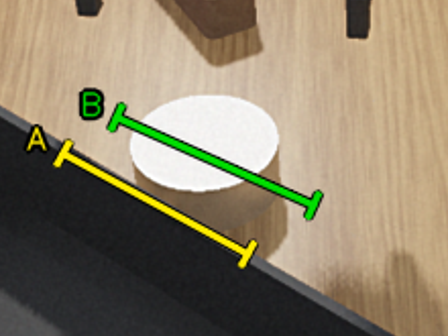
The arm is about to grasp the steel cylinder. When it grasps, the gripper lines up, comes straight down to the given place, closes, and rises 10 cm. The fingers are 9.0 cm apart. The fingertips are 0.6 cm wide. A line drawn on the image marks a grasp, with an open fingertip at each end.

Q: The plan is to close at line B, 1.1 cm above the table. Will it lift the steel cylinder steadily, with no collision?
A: Yes
